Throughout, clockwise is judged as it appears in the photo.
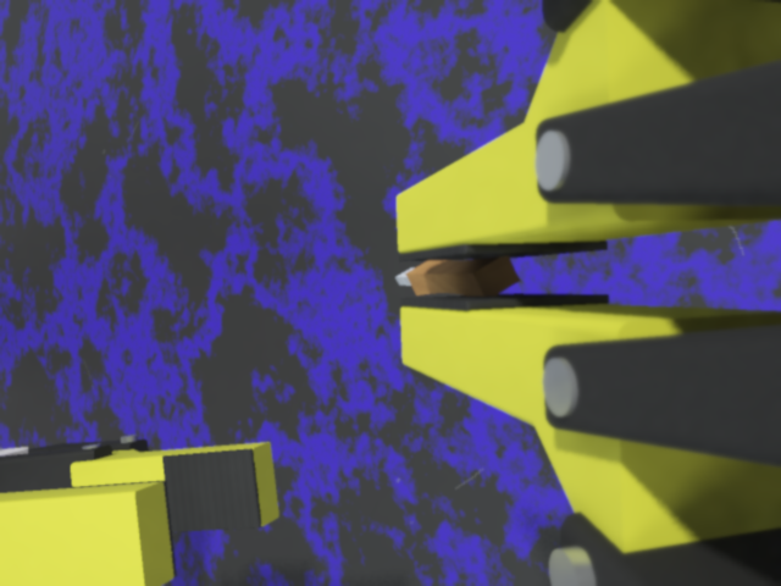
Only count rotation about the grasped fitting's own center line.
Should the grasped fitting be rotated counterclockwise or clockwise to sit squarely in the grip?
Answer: clockwise
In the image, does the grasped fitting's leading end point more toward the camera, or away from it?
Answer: away
